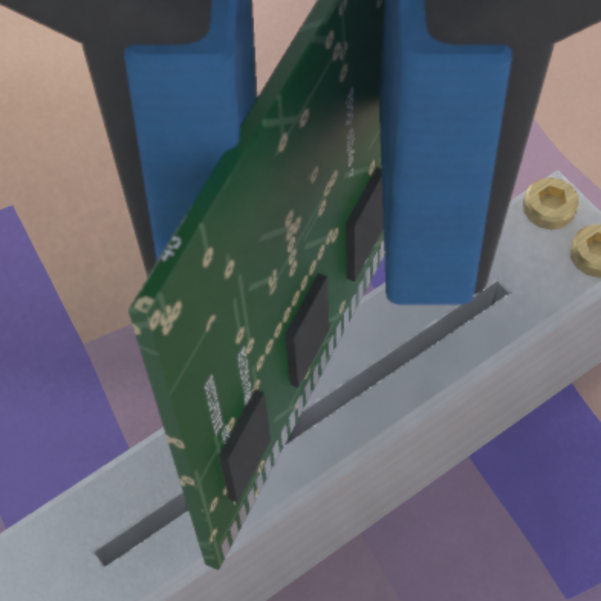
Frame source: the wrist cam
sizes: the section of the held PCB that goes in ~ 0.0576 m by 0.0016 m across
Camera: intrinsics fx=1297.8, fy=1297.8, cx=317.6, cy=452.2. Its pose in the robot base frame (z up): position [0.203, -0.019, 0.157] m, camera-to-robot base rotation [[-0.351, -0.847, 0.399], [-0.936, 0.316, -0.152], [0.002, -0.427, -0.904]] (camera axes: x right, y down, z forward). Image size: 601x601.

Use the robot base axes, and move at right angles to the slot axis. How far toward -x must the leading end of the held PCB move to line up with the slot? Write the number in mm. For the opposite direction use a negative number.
4.3
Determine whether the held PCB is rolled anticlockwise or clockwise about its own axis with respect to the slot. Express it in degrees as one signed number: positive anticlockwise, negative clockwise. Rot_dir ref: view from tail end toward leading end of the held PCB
28
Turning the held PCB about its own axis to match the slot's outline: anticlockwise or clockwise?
Clockwise
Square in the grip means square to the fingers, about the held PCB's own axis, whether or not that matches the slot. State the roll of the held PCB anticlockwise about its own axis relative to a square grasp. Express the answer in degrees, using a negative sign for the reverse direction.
-25
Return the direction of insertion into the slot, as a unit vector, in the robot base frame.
[0.00, 0.00, -1.00]
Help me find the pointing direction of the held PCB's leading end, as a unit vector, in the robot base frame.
[-0.01, -0.03, -1.00]
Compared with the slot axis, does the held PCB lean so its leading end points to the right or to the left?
Right
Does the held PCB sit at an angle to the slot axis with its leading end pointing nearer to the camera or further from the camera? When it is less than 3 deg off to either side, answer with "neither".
neither
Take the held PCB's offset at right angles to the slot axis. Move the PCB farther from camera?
No
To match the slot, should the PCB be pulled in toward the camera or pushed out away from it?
Pulled in
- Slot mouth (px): (311, 415)
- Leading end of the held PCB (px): (328, 348)
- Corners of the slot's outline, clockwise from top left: (95, 549), (495, 281), (507, 293), (106, 564)
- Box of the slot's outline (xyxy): [95, 281, 507, 564]
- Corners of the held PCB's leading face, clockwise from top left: (418, 163), (431, 167), (222, 564), (208, 558)
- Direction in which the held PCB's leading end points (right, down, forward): [0.03, 0.43, 0.90]
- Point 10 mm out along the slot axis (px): (311, 373)
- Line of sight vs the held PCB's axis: 30 deg
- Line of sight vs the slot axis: 27 deg
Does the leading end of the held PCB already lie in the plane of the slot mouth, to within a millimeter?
No
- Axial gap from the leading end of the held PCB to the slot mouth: 6.2 mm
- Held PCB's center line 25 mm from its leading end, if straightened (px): (330, 217)
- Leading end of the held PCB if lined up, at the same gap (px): (311, 390)
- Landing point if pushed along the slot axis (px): (327, 375)
